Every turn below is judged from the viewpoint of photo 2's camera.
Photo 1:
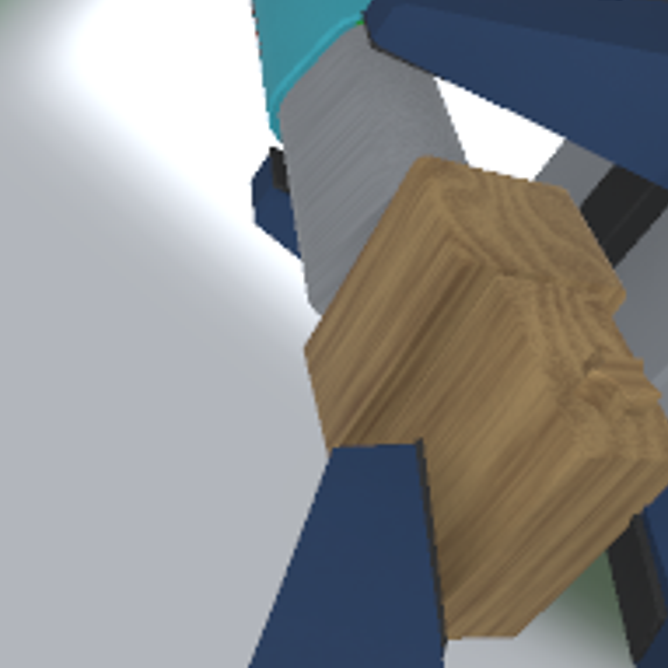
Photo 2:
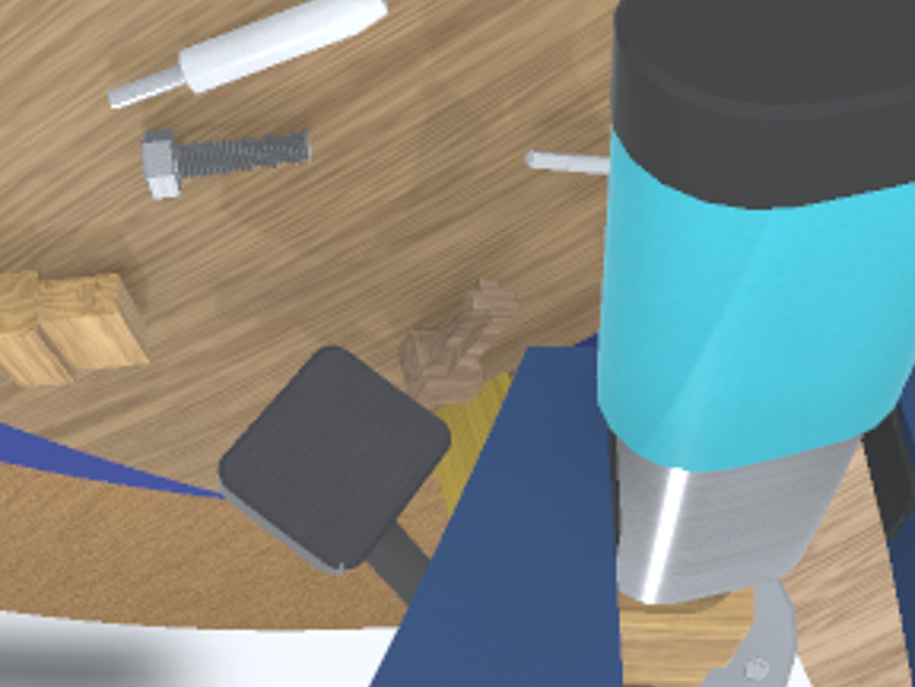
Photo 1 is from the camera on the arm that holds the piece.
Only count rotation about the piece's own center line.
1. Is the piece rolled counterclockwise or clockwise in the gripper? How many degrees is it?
counterclockwise, 24°
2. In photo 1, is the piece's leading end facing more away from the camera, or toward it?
away
